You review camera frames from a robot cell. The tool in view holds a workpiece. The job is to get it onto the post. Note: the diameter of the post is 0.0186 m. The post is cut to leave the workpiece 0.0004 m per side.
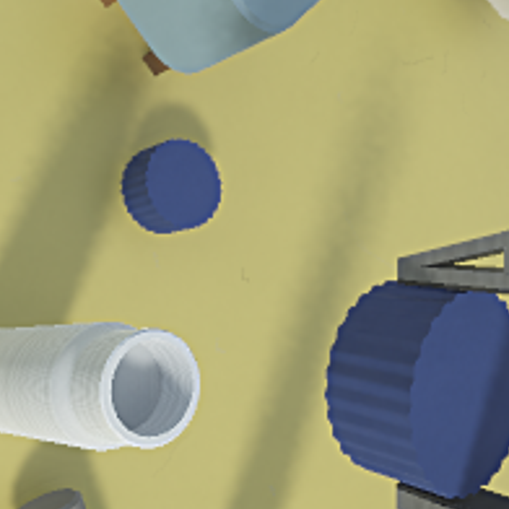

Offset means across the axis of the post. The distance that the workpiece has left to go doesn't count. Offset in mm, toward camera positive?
-9 mm
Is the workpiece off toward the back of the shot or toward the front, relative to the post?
Toward the back
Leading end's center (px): (390, 374)
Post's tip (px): (153, 387)
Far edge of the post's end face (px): (201, 388)
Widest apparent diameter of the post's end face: 120 px
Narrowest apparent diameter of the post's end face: 99 px
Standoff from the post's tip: 41 mm
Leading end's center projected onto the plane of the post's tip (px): (201, 369)
